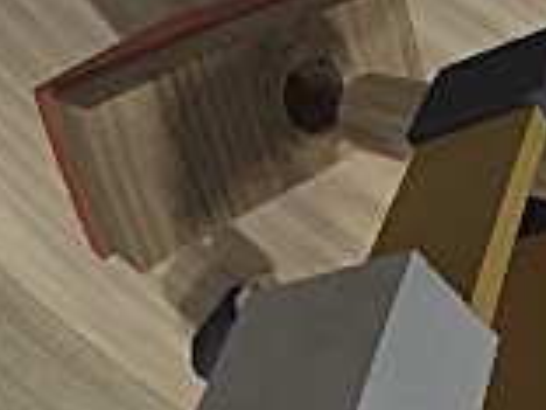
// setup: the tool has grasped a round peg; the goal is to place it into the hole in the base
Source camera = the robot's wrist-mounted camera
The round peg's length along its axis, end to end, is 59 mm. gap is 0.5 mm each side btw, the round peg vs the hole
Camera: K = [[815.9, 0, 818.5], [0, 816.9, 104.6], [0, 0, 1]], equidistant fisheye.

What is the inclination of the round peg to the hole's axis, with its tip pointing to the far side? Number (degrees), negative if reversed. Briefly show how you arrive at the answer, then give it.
If it were straight, the round peg would be seen about 33° from end-on
It's seen about 36° from end-on
Its back end leans 36 - 33 = 3° to the far side, so its tip points to the near side
=> -3

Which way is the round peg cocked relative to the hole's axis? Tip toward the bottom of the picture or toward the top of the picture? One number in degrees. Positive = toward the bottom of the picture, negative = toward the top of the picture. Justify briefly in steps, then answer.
Tip at (369,112)
30 mm back along its center line: (478,135)
If it were straight, that would be at (472,124)
The difference has a component of 10.4 px toward the bottom of the picture
At about 6.48 px/mm, that's 10.4 / 6.48 = 1.6 mm
Its back end leans asin(1.6 / 30) = 3° that way, so its tip points toward the top of the picture
=> -3
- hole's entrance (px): (316,95)
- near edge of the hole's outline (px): (285,91)
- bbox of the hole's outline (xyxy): [285, 58, 347, 133]
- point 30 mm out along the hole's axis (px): (398,104)
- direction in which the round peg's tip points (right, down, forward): [-0.91, -0.11, 0.39]
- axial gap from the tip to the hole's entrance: 22.4 mm
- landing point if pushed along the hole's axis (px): (311,104)
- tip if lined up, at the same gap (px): (375,101)
